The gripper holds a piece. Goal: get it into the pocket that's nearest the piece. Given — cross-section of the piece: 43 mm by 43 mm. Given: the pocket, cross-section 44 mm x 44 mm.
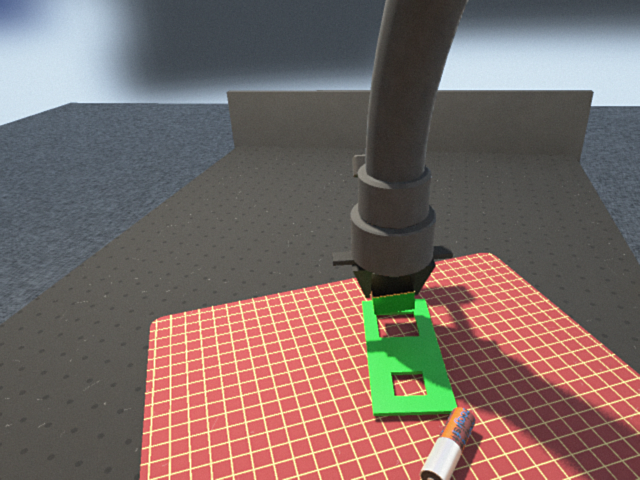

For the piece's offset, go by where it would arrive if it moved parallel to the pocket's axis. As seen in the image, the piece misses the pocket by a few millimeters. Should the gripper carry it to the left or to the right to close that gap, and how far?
To the right, 7 mm
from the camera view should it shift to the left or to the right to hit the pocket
to the right
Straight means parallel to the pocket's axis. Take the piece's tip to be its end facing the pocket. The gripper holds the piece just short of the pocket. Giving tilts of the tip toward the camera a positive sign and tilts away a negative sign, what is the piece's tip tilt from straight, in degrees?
-15°
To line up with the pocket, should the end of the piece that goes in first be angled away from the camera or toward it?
toward
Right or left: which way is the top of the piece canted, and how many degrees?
Left, 3 degrees
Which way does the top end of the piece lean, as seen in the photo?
Left
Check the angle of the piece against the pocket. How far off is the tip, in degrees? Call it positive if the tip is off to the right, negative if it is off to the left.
+3°
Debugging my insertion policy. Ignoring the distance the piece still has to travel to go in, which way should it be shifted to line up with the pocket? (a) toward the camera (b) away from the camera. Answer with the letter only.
a
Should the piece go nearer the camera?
Yes
